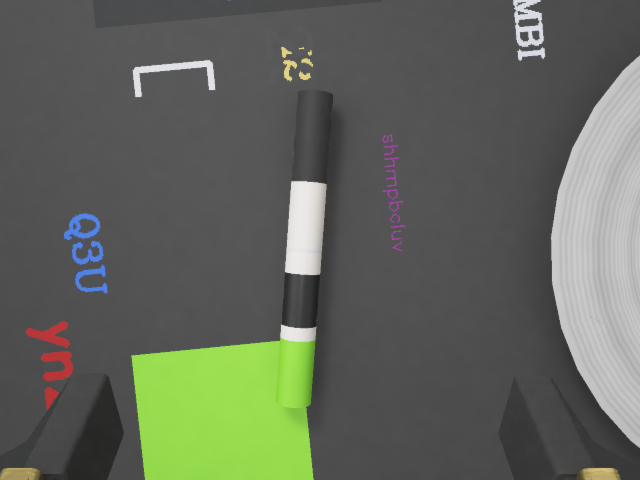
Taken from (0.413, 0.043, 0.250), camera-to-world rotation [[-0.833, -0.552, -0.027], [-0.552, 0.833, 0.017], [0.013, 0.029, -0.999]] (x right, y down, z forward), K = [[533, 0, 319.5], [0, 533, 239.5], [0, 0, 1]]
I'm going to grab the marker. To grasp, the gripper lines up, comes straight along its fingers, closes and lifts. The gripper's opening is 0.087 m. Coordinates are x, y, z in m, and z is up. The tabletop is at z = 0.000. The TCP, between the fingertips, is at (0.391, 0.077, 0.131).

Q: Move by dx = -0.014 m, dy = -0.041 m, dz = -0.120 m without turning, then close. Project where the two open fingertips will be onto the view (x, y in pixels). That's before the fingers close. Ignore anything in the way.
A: (292, 256) and (485, 257)

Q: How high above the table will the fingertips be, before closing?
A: 0.011 m

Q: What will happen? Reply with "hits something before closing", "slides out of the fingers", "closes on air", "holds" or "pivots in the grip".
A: hits something before closing
